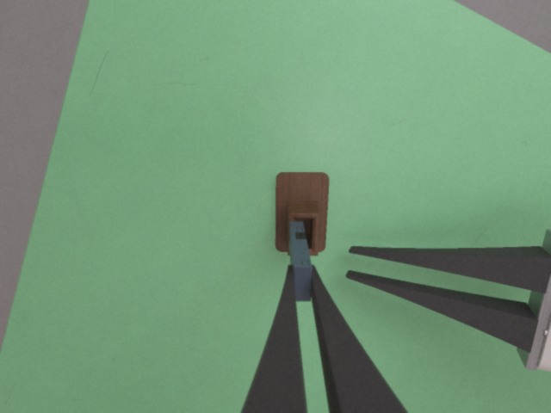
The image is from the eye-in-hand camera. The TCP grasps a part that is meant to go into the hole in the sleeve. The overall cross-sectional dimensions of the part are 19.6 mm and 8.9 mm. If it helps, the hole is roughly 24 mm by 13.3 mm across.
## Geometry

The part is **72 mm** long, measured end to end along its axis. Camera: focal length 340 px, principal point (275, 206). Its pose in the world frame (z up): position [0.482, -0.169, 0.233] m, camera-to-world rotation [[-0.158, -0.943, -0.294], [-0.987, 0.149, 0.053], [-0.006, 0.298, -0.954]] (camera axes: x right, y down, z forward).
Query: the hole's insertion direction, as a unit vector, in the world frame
[0.00, 0.00, -1.00]

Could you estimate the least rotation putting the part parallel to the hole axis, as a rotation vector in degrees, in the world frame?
[0, -2, 0]

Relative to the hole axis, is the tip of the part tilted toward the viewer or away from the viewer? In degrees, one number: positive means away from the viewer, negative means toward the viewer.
2

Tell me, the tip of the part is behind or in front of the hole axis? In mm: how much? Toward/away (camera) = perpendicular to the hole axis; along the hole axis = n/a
In front, 4.8 mm

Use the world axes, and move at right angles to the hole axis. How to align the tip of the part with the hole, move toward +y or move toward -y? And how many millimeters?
-y, 5.4 mm

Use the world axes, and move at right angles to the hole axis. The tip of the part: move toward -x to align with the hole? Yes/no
Yes

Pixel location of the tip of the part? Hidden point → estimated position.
(295, 234)

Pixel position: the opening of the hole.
(303, 235)

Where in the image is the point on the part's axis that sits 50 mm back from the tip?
(299, 265)

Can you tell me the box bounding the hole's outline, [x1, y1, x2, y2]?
[294, 219, 313, 250]

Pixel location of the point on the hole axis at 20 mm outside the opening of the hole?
(305, 246)

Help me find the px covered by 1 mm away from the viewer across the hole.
1.3

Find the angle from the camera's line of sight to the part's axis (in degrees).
20°

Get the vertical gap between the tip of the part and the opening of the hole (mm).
8.4 mm

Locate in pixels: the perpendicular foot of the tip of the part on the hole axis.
(304, 239)

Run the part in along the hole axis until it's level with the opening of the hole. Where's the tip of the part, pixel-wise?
(295, 230)

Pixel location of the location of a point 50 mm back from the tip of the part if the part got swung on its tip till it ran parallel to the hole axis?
(300, 268)

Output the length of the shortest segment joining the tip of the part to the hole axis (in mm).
7.2 mm
